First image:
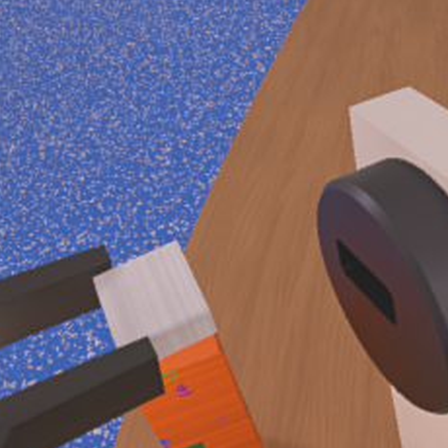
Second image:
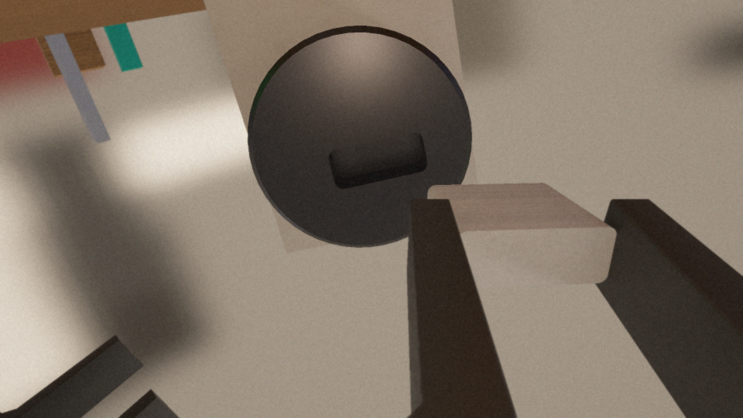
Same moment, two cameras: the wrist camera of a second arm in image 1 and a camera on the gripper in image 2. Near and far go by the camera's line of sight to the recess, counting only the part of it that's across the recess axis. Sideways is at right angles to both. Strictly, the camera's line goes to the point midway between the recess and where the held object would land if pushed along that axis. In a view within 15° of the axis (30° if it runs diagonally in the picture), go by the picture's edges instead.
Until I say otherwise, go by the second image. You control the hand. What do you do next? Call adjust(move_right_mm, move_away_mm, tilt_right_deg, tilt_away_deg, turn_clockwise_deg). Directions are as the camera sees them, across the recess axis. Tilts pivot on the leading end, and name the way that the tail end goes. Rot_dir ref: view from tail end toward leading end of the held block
adjust(-21.0, -10.4, -3, -1, -13)
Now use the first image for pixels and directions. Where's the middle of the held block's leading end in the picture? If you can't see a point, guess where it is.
(195, 285)
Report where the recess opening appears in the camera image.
(365, 281)
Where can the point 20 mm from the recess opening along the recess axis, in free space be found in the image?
(300, 313)
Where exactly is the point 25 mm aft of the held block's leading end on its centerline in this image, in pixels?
(113, 323)
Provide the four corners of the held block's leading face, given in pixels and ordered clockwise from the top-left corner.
(175, 237), (209, 310), (218, 334), (184, 262)
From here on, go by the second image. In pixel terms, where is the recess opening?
(378, 161)
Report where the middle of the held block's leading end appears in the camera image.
(487, 206)
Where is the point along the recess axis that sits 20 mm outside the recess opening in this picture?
(381, 180)
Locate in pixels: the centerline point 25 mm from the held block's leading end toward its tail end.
(532, 255)
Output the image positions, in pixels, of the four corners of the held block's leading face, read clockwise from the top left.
(427, 185), (550, 182), (543, 227), (425, 230)
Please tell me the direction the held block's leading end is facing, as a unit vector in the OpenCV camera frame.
[-0.07, -0.35, 0.93]
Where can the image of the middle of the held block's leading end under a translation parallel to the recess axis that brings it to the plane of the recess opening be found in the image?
(452, 161)
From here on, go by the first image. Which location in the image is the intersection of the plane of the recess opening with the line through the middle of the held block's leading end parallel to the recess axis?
(322, 225)
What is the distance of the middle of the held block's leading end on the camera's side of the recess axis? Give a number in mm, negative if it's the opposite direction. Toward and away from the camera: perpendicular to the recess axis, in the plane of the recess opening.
-13.8
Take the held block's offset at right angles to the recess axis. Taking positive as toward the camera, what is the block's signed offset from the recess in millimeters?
-13.8 mm
